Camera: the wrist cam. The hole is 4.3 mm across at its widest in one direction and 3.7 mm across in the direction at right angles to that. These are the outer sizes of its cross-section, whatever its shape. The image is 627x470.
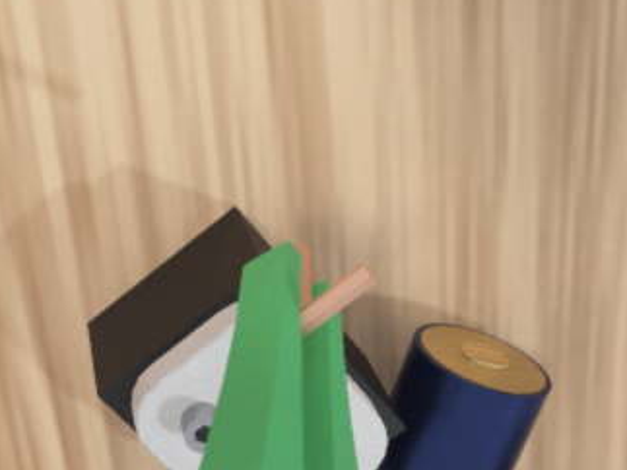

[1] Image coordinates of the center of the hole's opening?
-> (205, 435)
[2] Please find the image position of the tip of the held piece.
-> (300, 251)
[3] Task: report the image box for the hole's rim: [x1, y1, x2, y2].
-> [195, 426, 215, 444]
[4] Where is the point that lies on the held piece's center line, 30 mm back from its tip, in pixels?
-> (302, 307)
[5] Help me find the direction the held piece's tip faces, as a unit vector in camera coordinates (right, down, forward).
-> [0.04, -0.33, 0.94]
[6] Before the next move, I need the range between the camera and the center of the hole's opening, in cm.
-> 22.9 cm
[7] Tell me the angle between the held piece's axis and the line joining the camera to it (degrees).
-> 17°
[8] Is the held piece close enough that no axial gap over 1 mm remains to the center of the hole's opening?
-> Yes
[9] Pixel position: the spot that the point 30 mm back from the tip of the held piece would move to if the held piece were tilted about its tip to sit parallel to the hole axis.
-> (342, 329)
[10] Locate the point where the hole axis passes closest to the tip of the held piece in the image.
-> (206, 437)
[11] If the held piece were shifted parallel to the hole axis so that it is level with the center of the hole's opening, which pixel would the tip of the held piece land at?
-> (299, 250)
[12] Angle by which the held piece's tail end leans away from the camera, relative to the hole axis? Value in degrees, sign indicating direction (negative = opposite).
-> -11
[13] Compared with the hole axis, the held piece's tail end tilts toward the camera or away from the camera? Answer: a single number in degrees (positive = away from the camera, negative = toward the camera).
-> -11
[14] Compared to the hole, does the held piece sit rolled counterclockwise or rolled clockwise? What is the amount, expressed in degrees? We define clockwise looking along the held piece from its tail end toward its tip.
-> Can't tell exactly from this view: probably between 23° clockwise and 5° counterclockwise. I'd look again from closer, or from another side.
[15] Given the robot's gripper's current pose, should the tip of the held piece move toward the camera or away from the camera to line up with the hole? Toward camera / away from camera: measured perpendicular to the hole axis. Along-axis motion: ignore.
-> Away
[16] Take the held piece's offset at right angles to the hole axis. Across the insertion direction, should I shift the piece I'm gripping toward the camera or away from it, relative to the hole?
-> I should shift it away from the camera.
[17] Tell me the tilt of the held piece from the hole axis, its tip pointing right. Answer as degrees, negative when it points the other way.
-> 9
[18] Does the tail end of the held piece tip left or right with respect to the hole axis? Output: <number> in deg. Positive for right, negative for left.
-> -9
